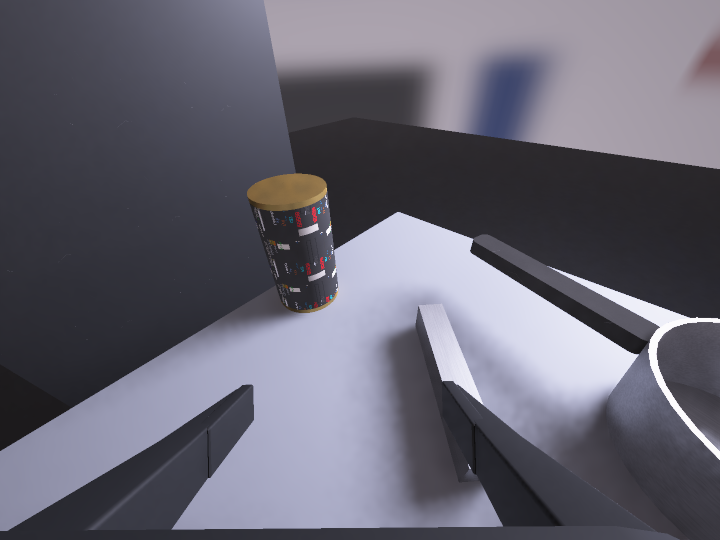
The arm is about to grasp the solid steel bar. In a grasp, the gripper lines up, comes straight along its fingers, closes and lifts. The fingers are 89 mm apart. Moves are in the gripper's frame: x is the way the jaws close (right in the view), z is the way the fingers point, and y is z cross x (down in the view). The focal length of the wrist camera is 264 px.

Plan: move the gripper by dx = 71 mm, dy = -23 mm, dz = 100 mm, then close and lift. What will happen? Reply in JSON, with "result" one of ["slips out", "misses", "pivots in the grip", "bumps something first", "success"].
{"result": "slips out"}

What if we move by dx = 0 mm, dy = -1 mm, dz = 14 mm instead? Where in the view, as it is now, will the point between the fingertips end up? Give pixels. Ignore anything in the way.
(349, 386)

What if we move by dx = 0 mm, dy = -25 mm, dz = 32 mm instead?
(349, 332)
